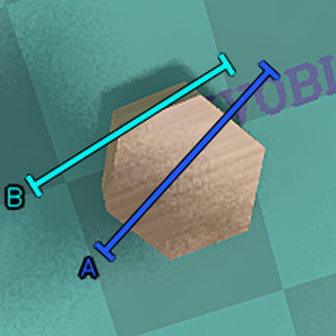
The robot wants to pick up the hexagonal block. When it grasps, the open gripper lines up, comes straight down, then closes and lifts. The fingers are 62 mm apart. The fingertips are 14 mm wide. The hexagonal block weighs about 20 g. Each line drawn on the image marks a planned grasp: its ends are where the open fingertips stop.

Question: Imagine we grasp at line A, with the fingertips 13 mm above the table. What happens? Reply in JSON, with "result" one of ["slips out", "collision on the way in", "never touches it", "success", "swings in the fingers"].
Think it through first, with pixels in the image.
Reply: Open fingertips: (104, 251) and (269, 70)
Way in: clear.
The fingers overlap it by 18 mm from their tips.
Width at the pads: 35 mm
Once gripped, the pads press on it head-on.
Weight: about 20 g
Center of mass: (178, 168), 1 mm horizontally from the middle of where it's gripped
The pads can hold that.
Answer: {"result": "success"}
